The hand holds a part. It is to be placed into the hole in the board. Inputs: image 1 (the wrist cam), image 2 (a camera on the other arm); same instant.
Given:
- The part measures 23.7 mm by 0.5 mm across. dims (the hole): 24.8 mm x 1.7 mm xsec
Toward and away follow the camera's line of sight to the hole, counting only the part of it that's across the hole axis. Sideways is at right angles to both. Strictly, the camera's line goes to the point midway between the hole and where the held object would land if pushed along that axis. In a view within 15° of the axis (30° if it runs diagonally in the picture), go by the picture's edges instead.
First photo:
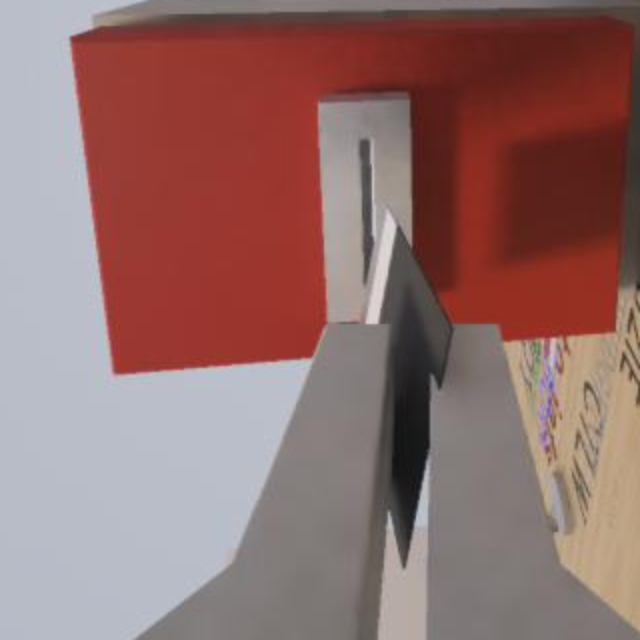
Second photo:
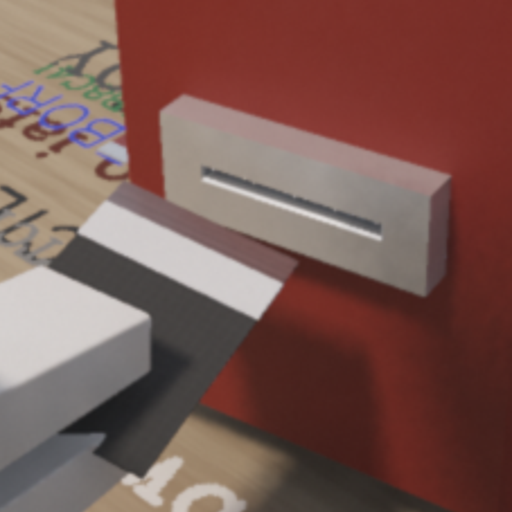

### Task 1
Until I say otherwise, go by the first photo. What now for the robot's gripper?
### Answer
Swing the part's back end 8.7° left and 4.2° away from the camera, pivoting on its leading end. Turn it 12.3° counterclockwise, as seen from its back end. Shift the part 5.7 mm towards the camera. Then guide it straight in.

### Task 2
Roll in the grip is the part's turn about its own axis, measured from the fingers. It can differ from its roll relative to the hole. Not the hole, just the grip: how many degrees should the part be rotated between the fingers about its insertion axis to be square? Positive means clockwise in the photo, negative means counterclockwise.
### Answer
-11.3°

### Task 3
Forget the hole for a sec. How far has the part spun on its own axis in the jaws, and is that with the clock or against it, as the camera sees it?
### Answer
11.3 degrees with the clock
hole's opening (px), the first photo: [367, 214]
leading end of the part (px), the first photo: [369, 276]
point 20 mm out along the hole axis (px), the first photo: [368, 286]
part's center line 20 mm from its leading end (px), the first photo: [397, 358]
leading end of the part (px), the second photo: [209, 221]
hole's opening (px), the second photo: [288, 201]
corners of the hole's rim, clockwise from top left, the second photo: [202, 167], [380, 225], [379, 237], [203, 178]
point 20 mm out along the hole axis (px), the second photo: [191, 286]
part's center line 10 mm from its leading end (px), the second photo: [165, 276]
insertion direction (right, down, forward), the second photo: [0.56, -0.46, 0.69]
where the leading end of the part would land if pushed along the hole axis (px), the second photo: [248, 188]
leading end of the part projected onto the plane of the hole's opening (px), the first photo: [369, 248]

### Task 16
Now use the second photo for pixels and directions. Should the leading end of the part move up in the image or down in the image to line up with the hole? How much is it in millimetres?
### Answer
4.3 mm down
